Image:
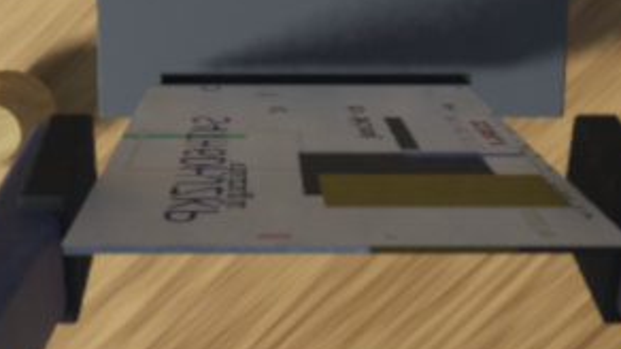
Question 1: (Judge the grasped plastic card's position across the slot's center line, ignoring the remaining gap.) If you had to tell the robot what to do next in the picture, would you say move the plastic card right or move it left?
I'd say move it right.
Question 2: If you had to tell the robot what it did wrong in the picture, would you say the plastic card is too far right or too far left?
I'd say it's too far left.
